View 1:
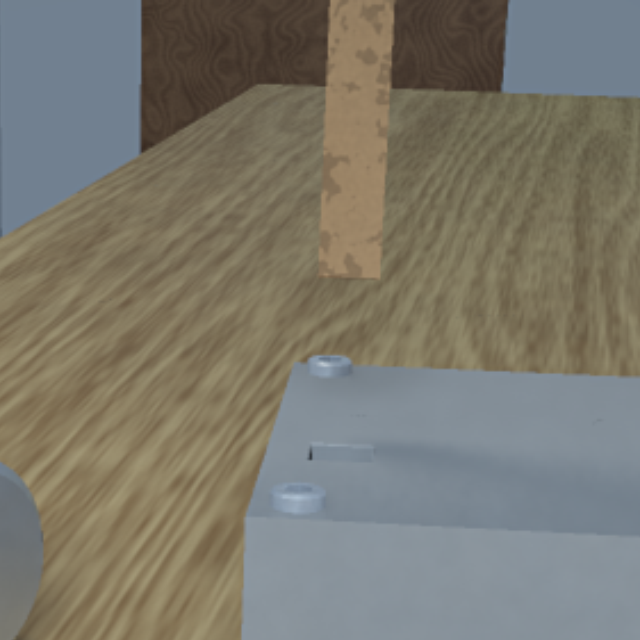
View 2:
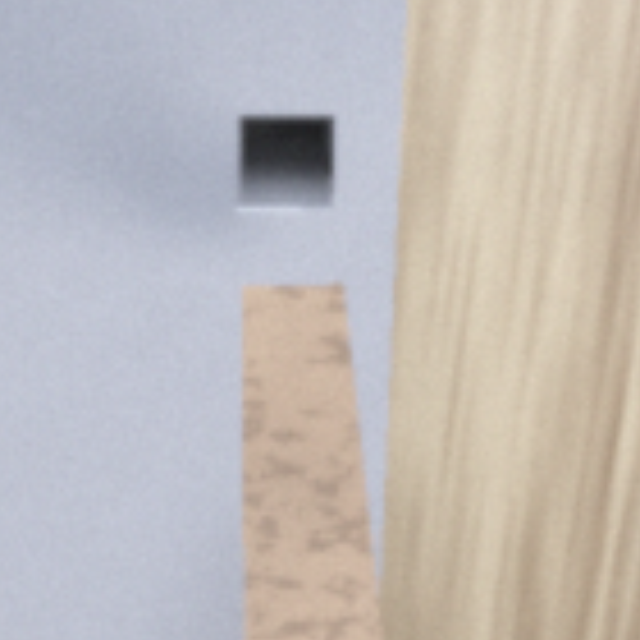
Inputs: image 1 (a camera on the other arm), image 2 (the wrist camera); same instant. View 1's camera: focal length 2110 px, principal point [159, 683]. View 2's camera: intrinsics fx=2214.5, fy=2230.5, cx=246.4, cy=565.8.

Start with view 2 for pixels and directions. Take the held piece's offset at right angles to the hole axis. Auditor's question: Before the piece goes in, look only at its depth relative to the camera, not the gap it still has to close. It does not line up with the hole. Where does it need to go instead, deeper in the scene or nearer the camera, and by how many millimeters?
Nearer the camera, 5.8 mm

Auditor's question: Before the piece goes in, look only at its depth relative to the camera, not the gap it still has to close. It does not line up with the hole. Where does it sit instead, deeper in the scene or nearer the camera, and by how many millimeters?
Deeper in the scene, 5.8 mm

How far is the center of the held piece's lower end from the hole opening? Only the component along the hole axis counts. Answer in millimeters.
21.3 mm

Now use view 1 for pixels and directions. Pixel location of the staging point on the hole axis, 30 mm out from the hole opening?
[353, 209]

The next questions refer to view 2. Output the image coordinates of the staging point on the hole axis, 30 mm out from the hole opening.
[294, 302]

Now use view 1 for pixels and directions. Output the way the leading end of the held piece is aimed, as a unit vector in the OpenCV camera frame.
[-0.02, 0.93, 0.36]

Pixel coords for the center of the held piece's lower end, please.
[349, 273]

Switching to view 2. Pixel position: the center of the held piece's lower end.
[293, 331]

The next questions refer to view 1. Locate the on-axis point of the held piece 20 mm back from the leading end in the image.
[357, 106]

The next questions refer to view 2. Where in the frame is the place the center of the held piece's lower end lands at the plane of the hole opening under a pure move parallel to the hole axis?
[287, 231]

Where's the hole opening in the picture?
[286, 163]

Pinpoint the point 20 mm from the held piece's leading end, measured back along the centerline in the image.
[299, 447]

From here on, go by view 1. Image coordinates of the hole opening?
[341, 452]

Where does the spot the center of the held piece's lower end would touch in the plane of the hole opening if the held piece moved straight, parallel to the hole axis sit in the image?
[341, 440]

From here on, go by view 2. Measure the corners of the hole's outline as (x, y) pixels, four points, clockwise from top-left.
[239, 117], [334, 118], [331, 209], [238, 208]
